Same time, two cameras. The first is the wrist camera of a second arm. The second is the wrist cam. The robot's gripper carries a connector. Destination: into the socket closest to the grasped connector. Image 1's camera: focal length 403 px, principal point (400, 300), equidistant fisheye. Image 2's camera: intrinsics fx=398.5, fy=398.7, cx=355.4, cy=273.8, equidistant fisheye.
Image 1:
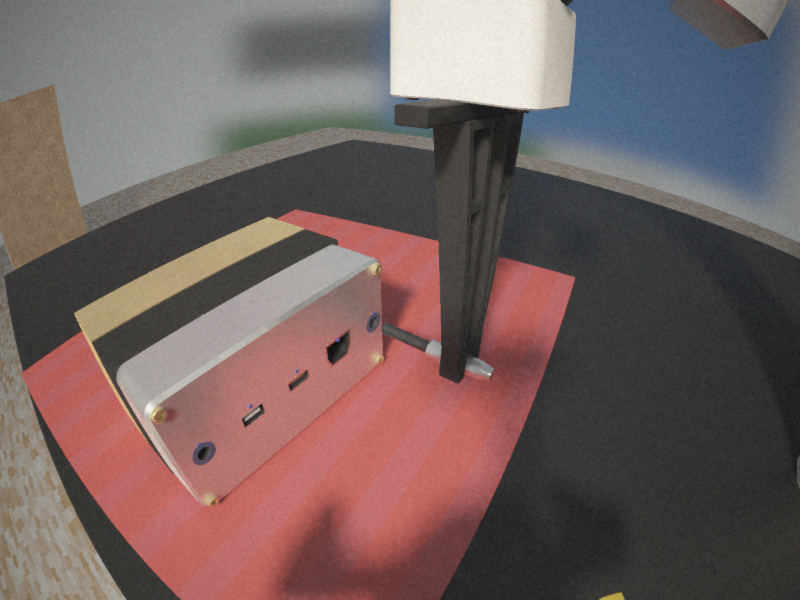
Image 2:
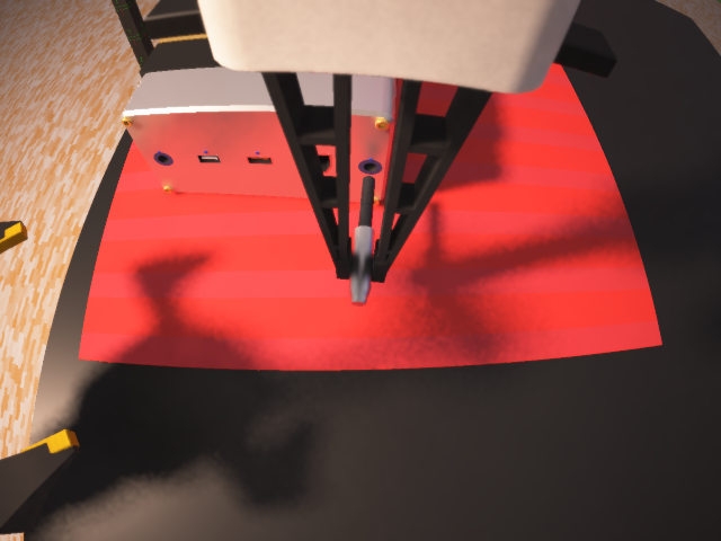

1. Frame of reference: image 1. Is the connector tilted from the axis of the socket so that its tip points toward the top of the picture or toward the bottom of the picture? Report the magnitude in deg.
0.0°
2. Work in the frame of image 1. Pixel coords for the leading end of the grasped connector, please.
(383, 327)
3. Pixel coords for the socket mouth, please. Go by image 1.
(373, 322)
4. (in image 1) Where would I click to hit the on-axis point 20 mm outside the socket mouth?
(403, 335)
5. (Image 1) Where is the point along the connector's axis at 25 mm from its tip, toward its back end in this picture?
(422, 344)
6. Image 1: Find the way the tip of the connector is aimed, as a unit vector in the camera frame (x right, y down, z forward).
[-0.81, -0.32, 0.48]
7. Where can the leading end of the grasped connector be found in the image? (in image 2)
(369, 178)
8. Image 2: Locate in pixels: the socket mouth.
(370, 167)
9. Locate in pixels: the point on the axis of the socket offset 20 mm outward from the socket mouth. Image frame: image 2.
(367, 199)
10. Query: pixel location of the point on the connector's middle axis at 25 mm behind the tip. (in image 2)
(365, 221)
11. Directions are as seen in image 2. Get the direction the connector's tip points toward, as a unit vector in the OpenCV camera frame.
[0.08, -0.92, 0.39]
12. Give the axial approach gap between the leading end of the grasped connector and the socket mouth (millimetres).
7.2 mm
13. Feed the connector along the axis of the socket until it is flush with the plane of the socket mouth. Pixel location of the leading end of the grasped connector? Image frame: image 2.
(370, 167)
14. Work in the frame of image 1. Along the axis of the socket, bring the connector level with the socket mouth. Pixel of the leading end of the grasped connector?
(373, 322)
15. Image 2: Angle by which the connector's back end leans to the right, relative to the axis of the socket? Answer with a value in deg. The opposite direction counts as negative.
0.0
